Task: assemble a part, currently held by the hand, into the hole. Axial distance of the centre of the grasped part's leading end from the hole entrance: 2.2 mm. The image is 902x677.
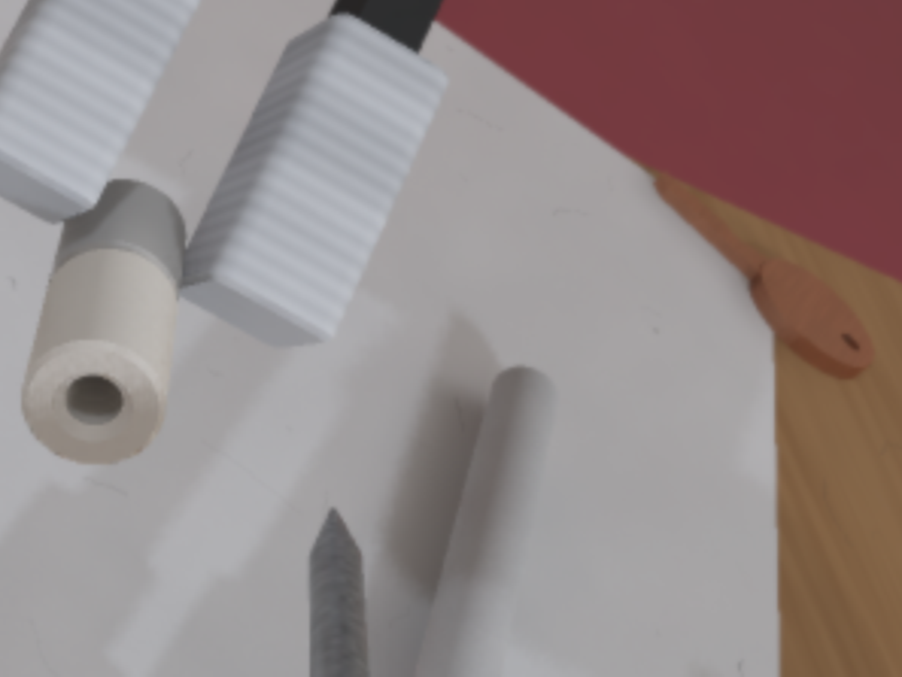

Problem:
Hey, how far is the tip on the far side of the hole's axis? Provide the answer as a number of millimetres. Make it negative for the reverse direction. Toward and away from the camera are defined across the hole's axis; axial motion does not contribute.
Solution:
4.8
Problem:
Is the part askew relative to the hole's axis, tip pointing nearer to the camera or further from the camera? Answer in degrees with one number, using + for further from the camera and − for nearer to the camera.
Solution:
1
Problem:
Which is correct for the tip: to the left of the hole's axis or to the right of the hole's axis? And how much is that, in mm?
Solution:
15.7 mm right
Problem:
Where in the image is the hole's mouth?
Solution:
(92, 406)
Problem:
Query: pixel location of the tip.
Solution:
(333, 510)
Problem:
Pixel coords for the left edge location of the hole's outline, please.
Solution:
(63, 404)
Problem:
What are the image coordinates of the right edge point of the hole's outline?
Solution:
(121, 409)
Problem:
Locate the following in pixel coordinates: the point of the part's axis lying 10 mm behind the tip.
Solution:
(337, 615)
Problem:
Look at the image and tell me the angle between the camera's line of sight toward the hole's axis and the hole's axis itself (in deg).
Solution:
34
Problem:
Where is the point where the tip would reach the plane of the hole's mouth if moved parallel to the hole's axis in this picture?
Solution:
(332, 489)
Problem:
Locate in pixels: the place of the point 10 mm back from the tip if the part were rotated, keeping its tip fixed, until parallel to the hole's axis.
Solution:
(336, 617)
